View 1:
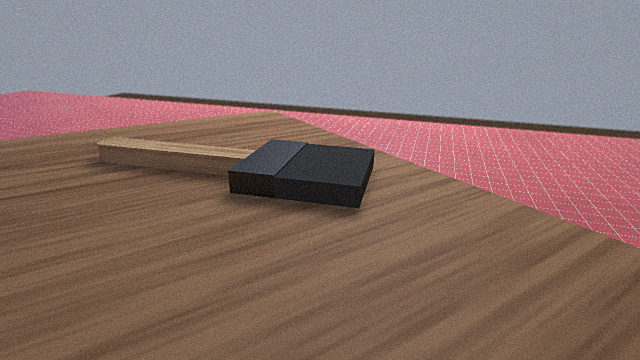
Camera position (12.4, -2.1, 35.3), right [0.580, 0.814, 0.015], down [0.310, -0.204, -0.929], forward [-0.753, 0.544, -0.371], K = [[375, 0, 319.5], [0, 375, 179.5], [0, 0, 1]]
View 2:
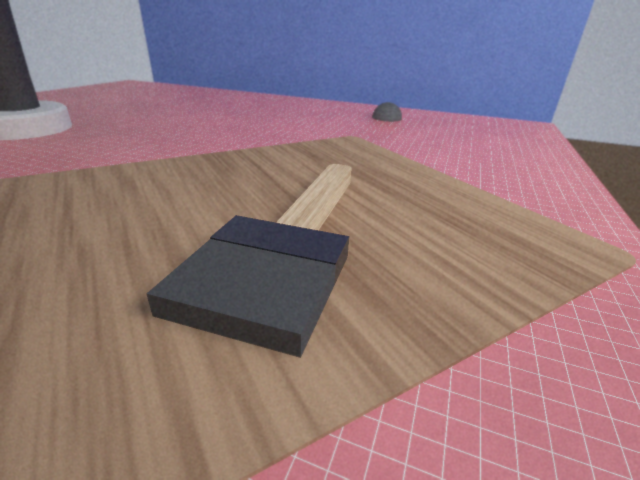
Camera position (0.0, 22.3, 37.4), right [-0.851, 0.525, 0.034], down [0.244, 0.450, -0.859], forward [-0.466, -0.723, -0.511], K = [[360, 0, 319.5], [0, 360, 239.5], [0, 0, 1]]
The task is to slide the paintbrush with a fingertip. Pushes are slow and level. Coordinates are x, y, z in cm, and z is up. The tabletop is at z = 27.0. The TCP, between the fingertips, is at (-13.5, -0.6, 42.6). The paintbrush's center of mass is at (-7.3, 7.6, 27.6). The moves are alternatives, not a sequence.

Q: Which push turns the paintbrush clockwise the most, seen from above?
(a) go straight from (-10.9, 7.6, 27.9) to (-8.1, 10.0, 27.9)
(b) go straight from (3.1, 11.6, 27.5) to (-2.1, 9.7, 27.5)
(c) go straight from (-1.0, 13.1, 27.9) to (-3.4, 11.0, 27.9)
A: (a)

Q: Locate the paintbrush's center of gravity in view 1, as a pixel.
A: (260, 164)
